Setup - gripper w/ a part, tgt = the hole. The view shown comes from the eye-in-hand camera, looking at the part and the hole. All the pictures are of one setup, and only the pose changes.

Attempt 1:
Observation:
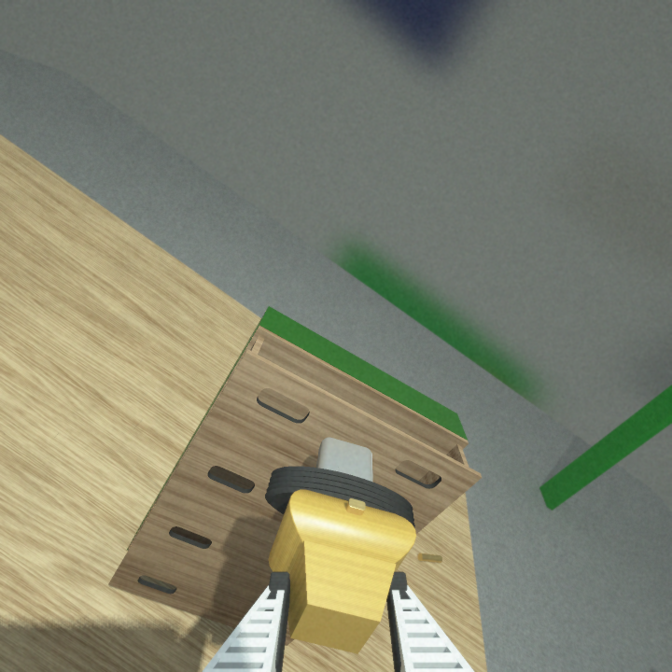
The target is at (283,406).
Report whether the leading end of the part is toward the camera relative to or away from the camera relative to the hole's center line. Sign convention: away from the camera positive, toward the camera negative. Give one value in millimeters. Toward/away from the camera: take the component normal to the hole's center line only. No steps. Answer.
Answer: +12.4
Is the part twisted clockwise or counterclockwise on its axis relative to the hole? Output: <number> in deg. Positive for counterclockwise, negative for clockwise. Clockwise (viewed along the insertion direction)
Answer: +15
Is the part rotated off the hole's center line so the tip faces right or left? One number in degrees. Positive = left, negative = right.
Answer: -2
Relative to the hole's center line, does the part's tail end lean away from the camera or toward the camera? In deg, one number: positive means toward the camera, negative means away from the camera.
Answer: 0
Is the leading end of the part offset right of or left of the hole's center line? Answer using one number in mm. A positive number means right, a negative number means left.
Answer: +29.1
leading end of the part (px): (345,450)

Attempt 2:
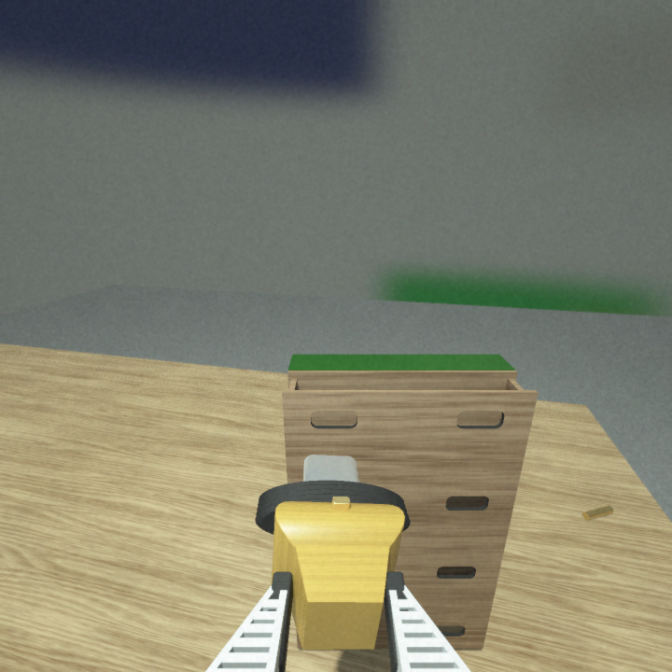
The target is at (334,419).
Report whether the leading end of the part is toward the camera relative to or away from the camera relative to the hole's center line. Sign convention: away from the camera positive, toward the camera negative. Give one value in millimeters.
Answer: +4.8
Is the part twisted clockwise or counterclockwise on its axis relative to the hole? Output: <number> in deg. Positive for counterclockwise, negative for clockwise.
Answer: -6
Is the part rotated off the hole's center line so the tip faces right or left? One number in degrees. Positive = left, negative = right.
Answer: +4
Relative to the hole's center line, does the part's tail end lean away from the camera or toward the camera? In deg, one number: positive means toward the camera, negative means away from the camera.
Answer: +2
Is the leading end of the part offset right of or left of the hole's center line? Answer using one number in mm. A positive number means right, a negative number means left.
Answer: -1.4
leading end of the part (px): (329,464)

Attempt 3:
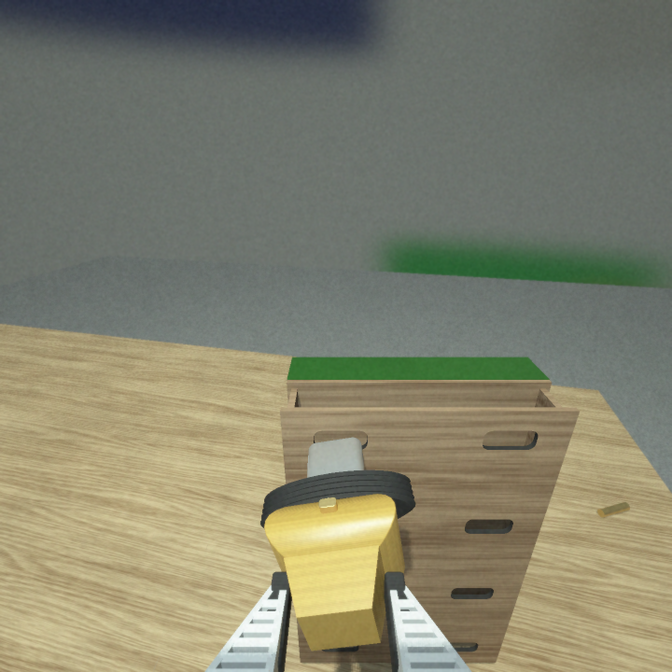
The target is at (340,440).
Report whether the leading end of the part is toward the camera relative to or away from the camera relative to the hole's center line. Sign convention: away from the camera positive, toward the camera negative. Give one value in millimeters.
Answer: +1.6
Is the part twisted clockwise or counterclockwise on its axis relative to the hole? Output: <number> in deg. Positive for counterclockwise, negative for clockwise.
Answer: +10
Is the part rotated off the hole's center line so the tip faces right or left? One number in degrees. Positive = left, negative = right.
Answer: +1
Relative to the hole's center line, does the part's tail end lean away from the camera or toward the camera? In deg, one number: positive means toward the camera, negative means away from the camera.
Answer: -3
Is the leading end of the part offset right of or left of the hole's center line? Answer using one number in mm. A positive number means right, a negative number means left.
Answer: -2.2
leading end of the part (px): (335,448)

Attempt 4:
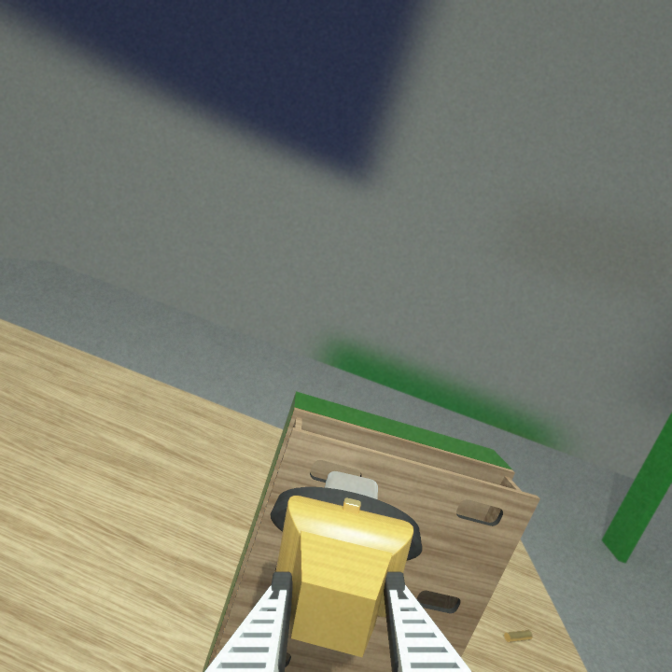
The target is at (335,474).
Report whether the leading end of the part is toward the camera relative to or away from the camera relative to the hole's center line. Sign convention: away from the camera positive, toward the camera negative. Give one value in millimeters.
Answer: +2.8
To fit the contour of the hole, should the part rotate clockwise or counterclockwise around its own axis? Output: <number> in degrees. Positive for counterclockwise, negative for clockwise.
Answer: -8
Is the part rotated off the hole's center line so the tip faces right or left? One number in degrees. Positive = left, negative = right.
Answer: -10
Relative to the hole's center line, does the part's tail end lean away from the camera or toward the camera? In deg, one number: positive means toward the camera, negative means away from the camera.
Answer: +5
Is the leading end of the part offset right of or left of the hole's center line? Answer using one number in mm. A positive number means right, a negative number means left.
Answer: +6.4
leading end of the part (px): (351,484)

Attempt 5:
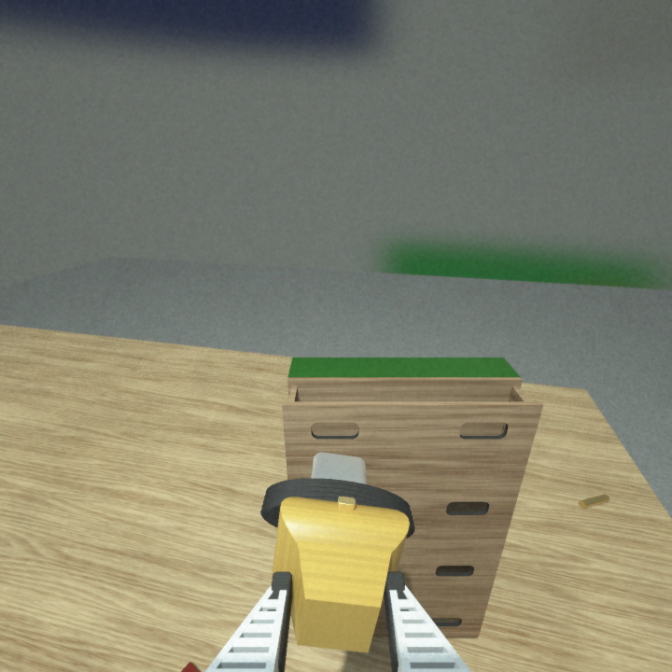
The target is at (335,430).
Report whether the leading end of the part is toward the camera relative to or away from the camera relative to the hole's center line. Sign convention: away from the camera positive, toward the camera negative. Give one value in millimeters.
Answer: -0.9
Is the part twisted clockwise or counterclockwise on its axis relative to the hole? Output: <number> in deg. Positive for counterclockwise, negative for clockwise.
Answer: -9
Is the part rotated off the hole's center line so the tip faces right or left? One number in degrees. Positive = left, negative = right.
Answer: 0
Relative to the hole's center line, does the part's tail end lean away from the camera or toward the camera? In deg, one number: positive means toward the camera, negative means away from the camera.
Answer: +5
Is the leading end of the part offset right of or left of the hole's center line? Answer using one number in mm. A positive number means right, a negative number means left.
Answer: +1.8
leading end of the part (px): (338,463)

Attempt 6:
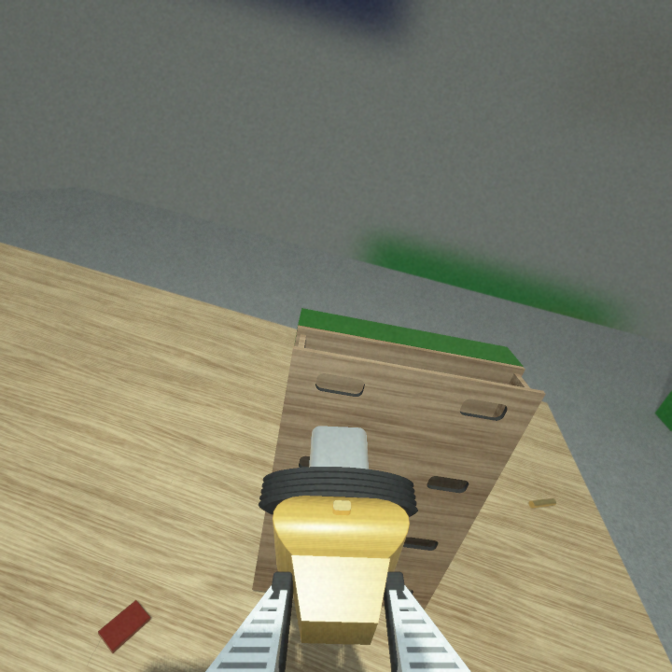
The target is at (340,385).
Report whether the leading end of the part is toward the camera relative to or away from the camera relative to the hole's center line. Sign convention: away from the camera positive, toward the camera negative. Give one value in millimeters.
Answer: +3.8
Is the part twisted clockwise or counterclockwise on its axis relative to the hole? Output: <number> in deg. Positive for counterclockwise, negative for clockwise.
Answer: +8
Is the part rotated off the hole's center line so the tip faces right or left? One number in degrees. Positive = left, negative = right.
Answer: 0
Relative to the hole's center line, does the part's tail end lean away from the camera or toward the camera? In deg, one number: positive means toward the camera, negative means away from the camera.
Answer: -9
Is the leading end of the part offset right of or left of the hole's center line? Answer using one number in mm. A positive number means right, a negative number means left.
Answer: -0.6
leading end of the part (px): (339,434)

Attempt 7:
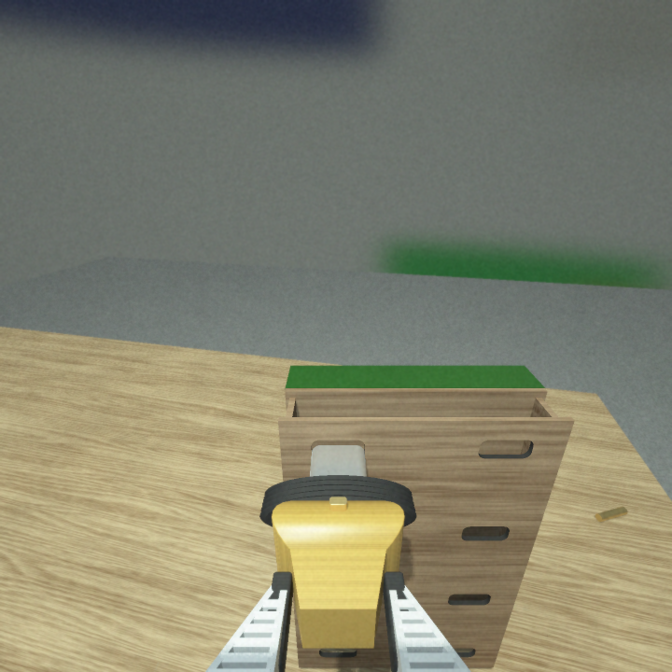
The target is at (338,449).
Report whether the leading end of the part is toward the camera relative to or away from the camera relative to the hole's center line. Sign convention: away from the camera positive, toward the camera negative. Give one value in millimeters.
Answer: 0.0
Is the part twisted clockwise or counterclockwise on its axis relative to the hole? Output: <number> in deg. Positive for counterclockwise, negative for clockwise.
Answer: 0
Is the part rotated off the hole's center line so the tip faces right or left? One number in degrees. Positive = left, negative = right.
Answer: 0
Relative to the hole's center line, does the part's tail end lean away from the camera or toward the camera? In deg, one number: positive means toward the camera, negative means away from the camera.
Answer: 0
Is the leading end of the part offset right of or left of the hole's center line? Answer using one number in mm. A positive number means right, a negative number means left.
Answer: 0.0
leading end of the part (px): (338,453)

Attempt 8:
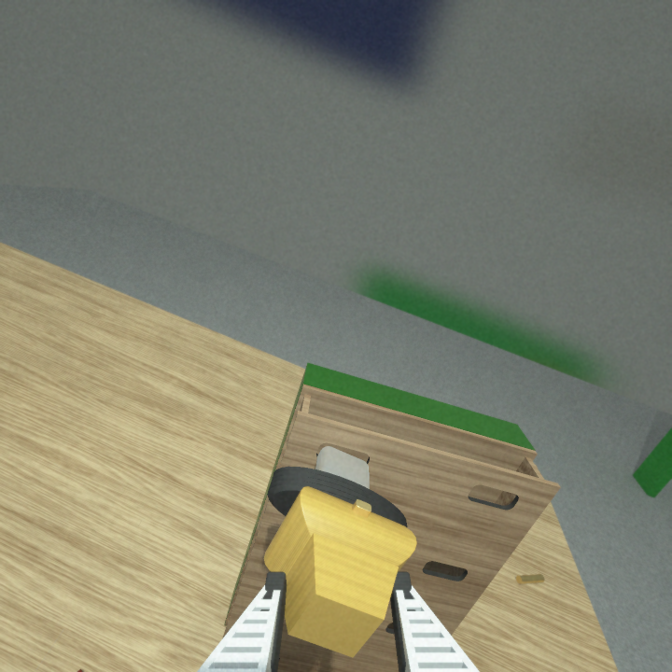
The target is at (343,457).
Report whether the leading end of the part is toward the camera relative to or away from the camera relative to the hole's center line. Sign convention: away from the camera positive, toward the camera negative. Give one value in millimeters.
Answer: -0.2
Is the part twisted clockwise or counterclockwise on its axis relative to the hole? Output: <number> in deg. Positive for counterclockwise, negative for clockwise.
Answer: -8
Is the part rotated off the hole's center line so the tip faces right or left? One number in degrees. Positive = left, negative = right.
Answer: -1
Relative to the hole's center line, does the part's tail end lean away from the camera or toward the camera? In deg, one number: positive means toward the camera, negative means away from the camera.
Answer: +2
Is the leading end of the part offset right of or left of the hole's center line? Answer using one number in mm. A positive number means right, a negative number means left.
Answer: 0.0
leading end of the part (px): (343,461)
